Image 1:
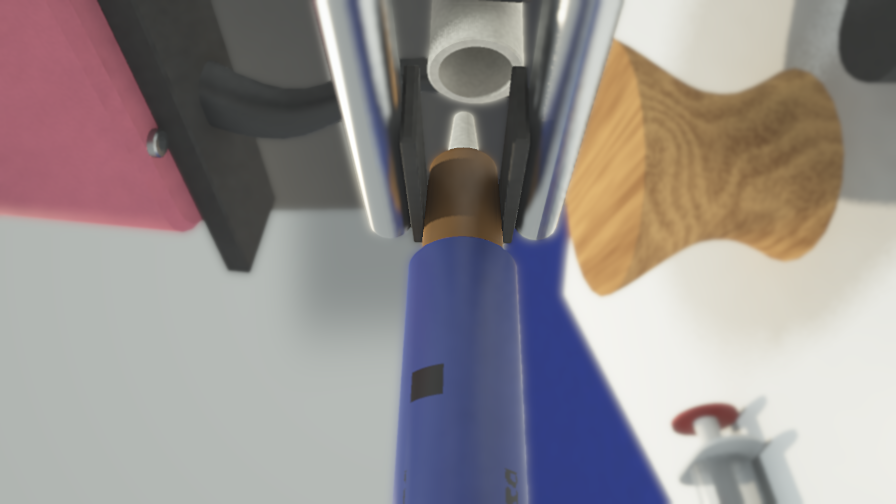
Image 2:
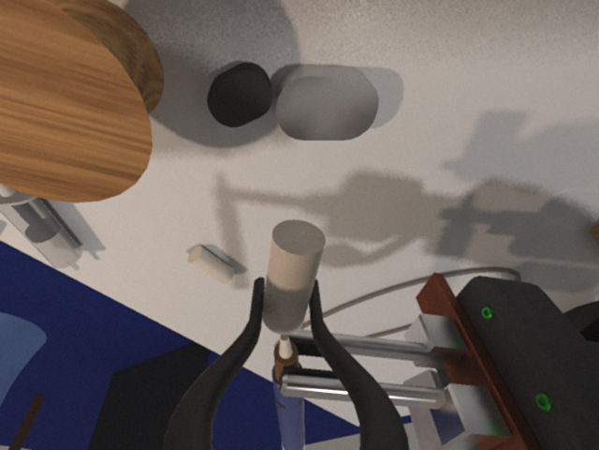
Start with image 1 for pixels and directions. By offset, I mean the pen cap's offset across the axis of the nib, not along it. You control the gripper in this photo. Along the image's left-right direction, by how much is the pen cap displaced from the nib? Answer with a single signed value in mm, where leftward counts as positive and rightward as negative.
-1.7 mm

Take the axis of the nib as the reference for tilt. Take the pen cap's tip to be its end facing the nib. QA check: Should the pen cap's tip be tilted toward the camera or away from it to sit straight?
The tip should be tilted 9.8° toward the camera.

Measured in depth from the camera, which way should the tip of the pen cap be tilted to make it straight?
Toward the camera
